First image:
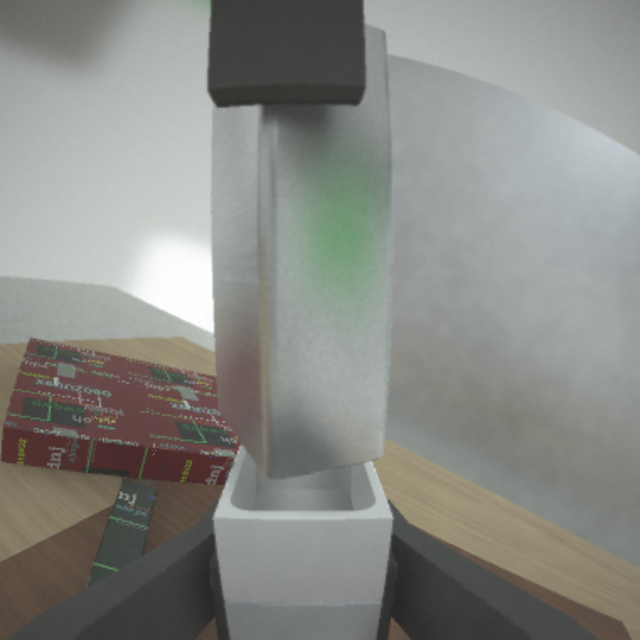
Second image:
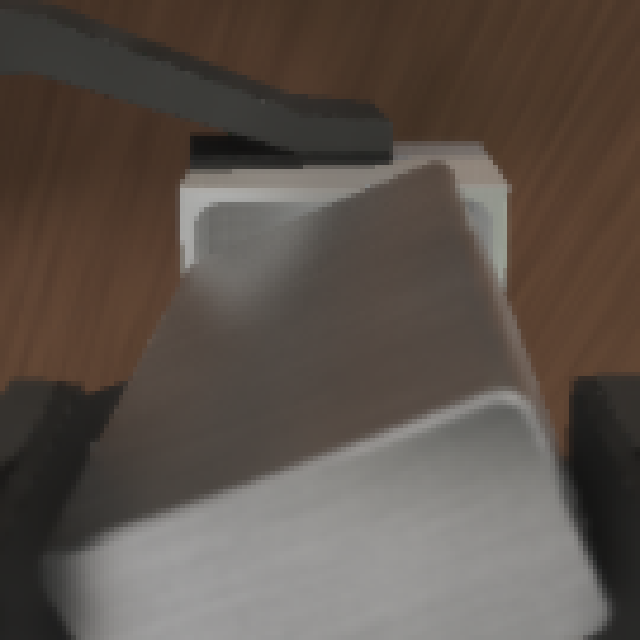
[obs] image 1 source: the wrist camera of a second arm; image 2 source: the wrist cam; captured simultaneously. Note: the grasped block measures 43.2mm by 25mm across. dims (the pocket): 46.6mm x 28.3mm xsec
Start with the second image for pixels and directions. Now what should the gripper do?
Swing the grasped block's back end 2° right, pivoting on its tip. Roll it 23° clockwise, as seen from its back end. Move the grasped block 3.1 mm away from the camera. Then push it straight in.
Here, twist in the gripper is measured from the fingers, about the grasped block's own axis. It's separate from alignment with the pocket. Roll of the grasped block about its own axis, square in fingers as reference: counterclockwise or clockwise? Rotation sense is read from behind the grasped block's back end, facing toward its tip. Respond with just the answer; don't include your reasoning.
counterclockwise
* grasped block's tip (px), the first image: (289, 431)
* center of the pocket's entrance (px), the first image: (303, 460)
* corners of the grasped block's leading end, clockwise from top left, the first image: (219, 410), (301, 399), (384, 458), (270, 482)
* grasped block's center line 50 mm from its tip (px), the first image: (287, 205)
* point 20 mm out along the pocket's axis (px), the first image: (303, 377)
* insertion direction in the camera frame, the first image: [0.00, 0.96, 0.27]
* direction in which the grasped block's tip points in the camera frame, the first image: [0.00, 0.95, 0.31]
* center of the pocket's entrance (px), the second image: (344, 288)
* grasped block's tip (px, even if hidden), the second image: (344, 284)
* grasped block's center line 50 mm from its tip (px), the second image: (335, 425)
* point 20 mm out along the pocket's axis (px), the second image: (347, 333)
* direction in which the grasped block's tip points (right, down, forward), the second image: [0.03, -0.19, 0.98]
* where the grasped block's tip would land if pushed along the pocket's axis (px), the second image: (344, 269)
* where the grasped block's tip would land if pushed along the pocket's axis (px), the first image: (290, 460)
